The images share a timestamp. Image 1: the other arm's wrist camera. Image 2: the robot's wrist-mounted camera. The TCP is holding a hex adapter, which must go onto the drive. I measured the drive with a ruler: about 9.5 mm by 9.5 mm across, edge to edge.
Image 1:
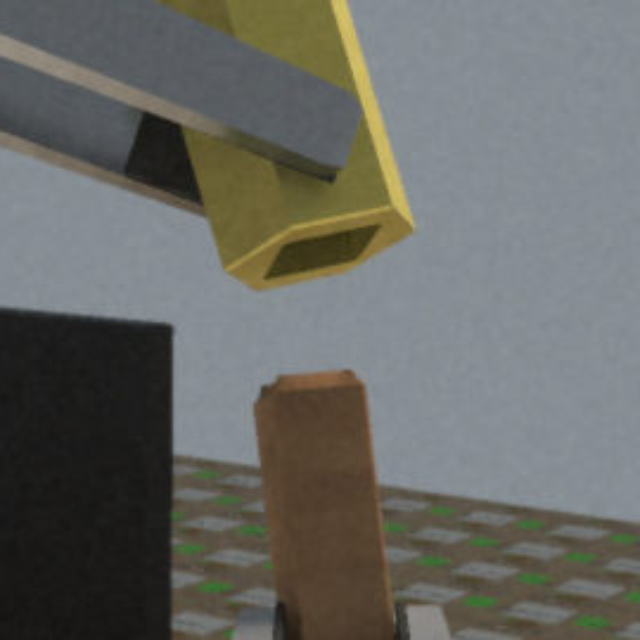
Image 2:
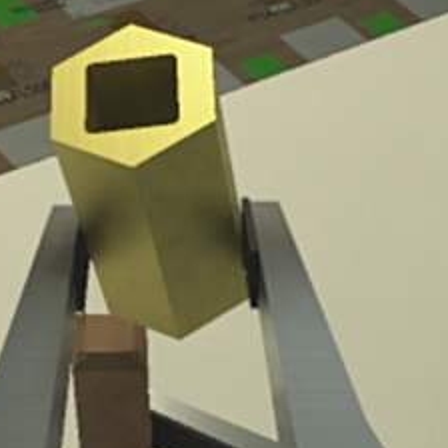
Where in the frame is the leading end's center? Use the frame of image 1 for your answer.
(321, 252)

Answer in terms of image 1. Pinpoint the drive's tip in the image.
(306, 377)

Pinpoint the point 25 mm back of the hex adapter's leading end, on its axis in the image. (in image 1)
(248, 8)

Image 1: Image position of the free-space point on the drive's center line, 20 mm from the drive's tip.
(282, 177)

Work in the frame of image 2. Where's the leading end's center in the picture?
(177, 273)

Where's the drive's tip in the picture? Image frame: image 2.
(109, 333)

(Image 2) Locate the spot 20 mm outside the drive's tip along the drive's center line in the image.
(102, 223)

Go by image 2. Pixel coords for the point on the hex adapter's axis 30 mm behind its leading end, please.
(137, 115)

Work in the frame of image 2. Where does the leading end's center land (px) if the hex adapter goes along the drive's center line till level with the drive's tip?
(178, 329)

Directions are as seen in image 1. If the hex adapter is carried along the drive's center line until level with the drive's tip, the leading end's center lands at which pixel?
(334, 362)

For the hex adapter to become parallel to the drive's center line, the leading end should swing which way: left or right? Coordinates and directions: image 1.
Left

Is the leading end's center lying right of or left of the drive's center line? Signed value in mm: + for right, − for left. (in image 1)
2.9

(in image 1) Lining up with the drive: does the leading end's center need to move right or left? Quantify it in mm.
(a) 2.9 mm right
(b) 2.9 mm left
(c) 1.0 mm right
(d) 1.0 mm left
b

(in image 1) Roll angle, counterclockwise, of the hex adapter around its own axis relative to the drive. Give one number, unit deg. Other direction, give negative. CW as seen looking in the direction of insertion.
0

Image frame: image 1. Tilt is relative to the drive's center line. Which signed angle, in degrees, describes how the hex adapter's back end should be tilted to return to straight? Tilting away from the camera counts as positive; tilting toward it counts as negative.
-5°

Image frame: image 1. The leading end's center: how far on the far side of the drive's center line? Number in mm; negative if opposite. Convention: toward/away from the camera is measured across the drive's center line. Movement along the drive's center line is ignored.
-8.3

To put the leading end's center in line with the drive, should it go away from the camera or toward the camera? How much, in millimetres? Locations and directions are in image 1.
Away, 8.3 mm

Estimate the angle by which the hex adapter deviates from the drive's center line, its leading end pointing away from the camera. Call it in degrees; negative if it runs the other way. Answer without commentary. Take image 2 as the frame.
8

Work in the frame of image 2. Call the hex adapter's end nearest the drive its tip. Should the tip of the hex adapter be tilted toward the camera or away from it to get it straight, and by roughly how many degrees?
Toward the camera, 8°

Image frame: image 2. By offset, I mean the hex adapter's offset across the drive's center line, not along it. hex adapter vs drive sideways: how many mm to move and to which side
8.8 mm, left

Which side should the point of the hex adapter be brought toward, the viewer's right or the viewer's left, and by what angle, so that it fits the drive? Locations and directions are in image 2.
The viewer's left, 8°

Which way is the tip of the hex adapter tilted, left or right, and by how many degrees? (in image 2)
Right, 8 degrees
